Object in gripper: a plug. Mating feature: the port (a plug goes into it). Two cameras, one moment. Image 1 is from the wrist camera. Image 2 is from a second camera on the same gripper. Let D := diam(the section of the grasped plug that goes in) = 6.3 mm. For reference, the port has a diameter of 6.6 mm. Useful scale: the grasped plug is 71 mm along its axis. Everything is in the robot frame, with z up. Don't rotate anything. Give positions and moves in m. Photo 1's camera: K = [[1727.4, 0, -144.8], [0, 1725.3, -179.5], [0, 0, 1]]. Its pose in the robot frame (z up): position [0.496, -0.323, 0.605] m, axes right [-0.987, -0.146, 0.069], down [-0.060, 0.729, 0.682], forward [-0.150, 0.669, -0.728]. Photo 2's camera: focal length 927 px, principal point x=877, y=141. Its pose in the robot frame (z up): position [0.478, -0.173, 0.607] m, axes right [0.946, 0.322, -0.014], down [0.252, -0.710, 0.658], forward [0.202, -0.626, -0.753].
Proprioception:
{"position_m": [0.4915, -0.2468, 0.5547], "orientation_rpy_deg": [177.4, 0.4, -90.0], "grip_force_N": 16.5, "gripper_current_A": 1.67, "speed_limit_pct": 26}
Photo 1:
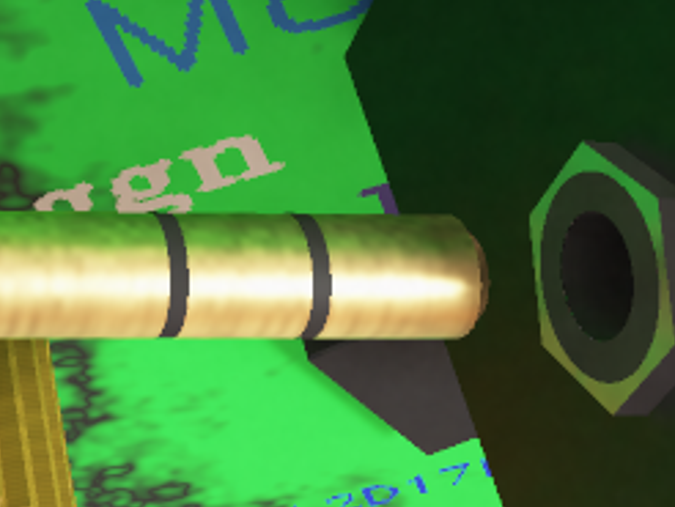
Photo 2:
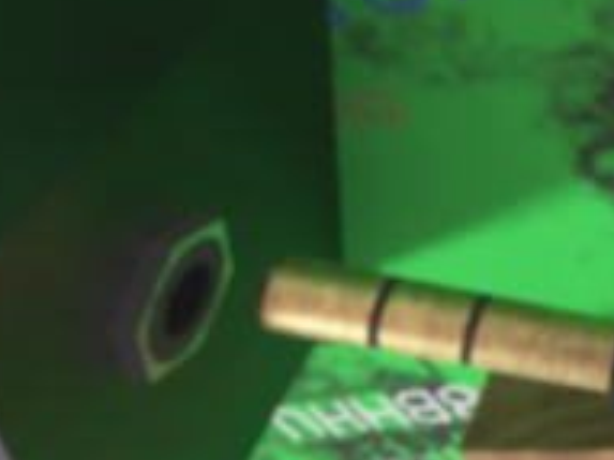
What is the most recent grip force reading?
16.5 N

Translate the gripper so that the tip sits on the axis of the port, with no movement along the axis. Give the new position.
[0.4915, -0.2488, 0.5558]
